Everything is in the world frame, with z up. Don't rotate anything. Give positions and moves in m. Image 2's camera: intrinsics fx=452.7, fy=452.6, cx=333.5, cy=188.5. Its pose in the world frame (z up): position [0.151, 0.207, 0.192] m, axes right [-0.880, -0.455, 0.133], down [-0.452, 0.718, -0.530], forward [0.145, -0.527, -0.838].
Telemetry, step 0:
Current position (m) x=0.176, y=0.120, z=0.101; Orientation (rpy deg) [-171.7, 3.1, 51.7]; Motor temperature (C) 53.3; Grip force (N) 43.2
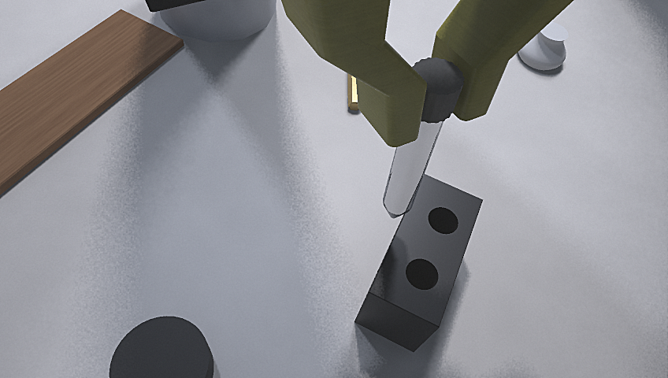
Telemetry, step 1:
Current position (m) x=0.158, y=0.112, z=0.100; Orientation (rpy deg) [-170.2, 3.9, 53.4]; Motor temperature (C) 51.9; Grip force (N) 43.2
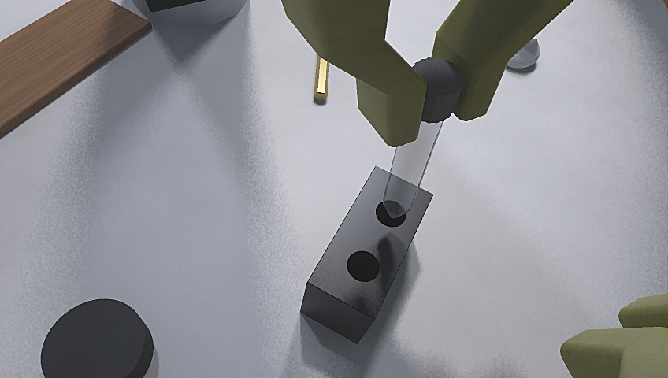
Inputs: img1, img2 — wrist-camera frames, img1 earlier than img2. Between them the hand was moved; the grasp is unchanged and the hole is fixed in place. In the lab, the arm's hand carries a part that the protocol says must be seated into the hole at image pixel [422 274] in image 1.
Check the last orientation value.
[-170.2, 3.9, 53.4]

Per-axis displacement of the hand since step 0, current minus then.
x=-0.018, y=-0.008, z=-0.001

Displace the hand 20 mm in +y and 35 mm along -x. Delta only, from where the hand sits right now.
x=-0.035, y=0.020, z=0.000
